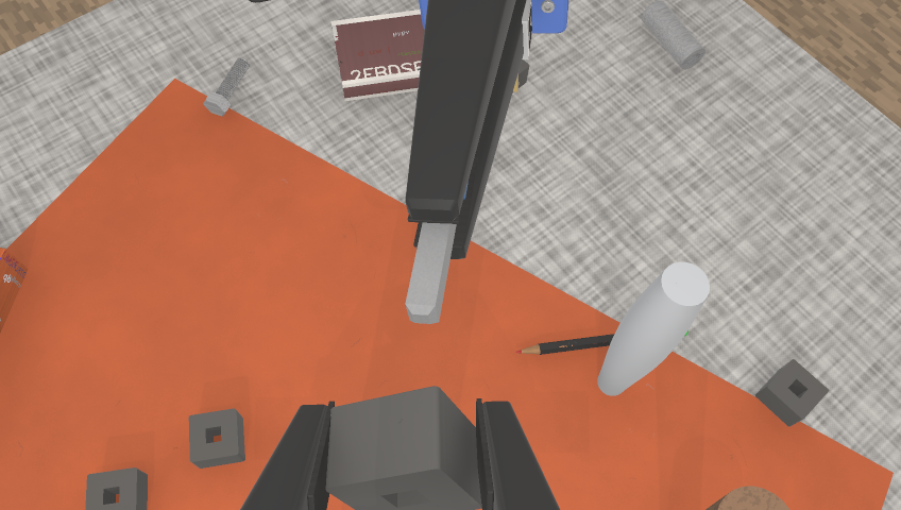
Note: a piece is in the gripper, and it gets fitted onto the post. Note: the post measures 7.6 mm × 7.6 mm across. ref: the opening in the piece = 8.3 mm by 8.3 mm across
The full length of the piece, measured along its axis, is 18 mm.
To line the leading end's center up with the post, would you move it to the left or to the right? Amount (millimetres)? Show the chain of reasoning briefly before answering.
Leading end at (407, 419), post at (421, 319)
Gap along the axis ≈ 27.0 mm
Pushed straight on, it lands at (426, 319)
Its miss has a component of 5.0 px to the right
Scale that way ≈ 4.01 px/mm
Offset = 5.0 / 4.01 = 1.2 mm
Answer: Left, 1.2 mm
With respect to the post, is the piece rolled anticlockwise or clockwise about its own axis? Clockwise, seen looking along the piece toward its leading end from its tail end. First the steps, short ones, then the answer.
Across its leading end, its midline runs from (356, 429) to (460, 409)
Matched to the post, that would run from (351, 423) to (463, 415)
So it's rolled about 16° anticlockwise
Answer: Anticlockwise
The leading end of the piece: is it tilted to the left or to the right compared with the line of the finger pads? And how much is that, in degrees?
0°
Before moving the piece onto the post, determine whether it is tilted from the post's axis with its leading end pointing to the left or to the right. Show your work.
Leading end at (407, 419)
10 mm back along its center line: (406, 461)
If it were straight, that would be at (399, 461)
The difference has a component of 7.5 px to the right
At about 4.54 px/mm, that's 7.5 / 4.54 = 1.7 mm
Its tail end leans asin(1.7 / 10) = 10° that way, so its leading end points to the left
Answer: Left
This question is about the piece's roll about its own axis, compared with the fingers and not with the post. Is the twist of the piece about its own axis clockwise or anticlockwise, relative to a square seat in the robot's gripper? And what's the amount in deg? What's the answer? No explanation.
Anticlockwise, 23°
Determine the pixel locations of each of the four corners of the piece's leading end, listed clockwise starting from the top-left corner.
(328, 407), (437, 384), (480, 431), (380, 449)
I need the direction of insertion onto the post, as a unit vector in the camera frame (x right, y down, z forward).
[0.14, -0.80, 0.59]
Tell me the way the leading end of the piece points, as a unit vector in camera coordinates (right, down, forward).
[-0.03, -0.80, 0.60]
